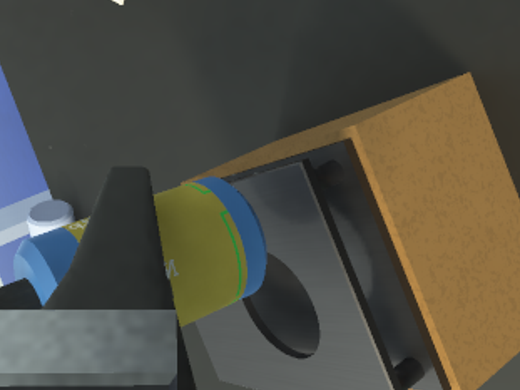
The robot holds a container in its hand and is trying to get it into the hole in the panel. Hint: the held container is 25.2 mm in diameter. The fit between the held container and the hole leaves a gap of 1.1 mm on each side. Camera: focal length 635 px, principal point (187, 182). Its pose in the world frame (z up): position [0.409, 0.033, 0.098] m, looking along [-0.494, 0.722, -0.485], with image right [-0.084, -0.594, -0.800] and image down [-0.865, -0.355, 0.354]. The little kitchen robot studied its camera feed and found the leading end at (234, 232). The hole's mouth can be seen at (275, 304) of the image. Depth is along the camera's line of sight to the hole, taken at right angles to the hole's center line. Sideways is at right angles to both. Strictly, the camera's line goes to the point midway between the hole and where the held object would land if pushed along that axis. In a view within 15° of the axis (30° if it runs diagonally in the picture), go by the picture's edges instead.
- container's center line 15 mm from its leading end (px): (171, 257)
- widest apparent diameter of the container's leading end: 104 px
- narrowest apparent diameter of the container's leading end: 52 px
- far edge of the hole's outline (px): (249, 315)
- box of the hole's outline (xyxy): [237, 249, 319, 358]
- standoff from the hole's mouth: 0.0103 m
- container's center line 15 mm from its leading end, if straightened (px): (174, 263)
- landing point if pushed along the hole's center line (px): (271, 213)
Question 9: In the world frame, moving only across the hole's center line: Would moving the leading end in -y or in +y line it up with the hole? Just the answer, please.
-y
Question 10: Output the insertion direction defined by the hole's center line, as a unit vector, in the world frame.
[0.00, 0.00, -1.00]
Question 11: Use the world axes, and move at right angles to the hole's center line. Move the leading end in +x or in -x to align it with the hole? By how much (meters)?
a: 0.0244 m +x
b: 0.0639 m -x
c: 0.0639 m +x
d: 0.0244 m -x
d
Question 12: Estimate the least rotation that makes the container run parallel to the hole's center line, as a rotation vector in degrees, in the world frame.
[4, -3, 0]
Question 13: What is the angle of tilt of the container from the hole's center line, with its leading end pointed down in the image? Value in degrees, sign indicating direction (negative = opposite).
5
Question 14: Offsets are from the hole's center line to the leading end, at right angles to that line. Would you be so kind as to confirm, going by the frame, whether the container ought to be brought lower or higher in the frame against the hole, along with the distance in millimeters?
Lower, 17.7 mm
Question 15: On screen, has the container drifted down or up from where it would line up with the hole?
Up
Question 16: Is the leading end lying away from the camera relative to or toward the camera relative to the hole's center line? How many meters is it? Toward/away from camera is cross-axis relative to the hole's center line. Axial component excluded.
toward, 0.0169 m
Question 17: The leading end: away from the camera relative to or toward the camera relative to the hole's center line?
toward
